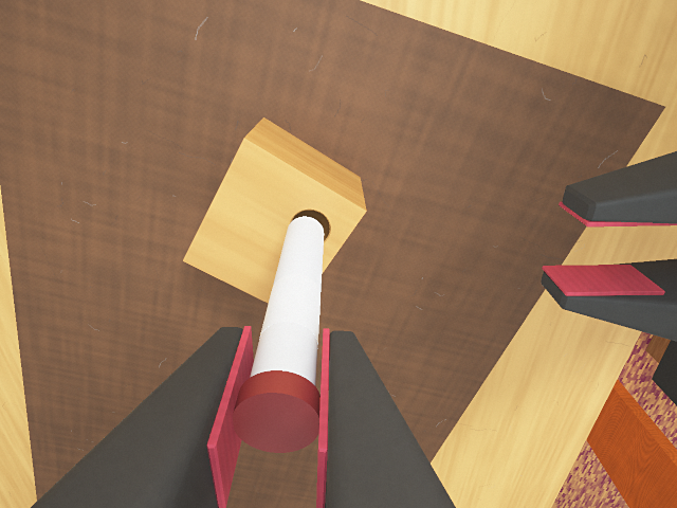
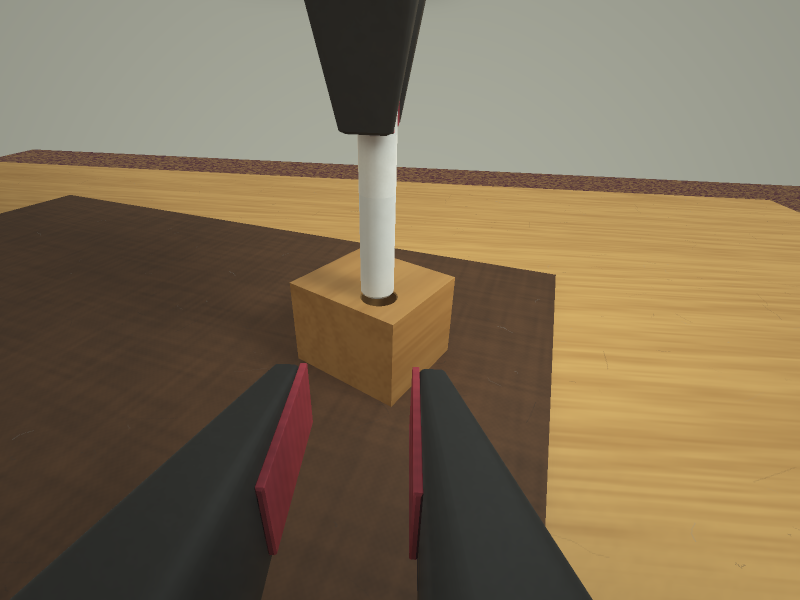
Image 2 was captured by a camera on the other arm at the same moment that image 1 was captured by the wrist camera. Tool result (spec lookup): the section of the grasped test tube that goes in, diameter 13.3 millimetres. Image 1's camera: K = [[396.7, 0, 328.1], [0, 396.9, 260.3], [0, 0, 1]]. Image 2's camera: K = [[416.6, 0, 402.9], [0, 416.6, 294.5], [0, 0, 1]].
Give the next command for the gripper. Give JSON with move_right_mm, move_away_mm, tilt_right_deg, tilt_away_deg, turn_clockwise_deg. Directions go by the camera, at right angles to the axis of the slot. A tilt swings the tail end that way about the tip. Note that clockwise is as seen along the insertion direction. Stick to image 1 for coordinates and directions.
{"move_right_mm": 1.4, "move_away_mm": -1.0, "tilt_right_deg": 0, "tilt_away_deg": 0, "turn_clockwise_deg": 0}
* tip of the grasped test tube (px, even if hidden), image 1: (305, 232)
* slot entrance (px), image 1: (310, 228)
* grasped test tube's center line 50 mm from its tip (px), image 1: (292, 316)
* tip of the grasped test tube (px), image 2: (377, 291)
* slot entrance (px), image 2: (379, 296)
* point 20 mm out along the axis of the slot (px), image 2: (379, 251)
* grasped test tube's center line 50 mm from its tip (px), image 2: (377, 165)
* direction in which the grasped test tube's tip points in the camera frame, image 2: [-0.03, 0.87, 0.49]
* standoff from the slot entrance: 1.5 mm
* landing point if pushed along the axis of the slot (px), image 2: (377, 294)
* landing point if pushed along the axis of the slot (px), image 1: (305, 230)
